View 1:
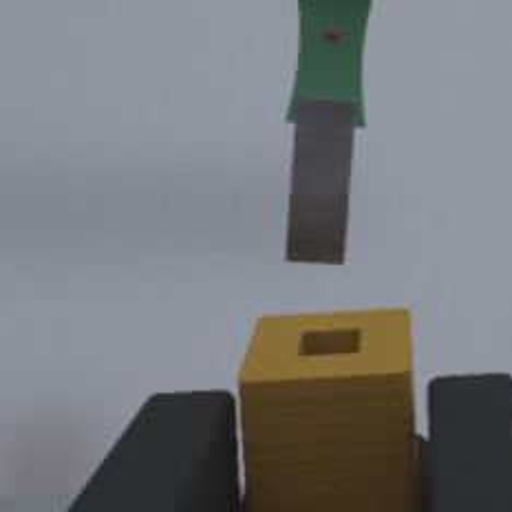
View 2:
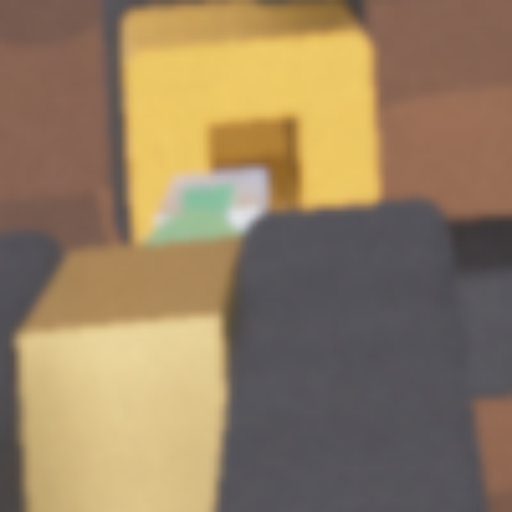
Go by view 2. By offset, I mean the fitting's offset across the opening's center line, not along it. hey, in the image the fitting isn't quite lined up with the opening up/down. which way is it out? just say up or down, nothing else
down
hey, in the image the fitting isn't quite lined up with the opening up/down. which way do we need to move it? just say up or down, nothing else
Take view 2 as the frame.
up
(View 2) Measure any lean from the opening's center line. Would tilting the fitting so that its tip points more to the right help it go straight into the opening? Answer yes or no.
no
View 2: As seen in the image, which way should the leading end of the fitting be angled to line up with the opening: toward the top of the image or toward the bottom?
top
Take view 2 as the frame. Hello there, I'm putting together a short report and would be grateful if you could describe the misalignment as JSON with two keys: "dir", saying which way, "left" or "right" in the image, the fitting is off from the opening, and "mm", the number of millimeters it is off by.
{"dir": "left", "mm": 2.8}
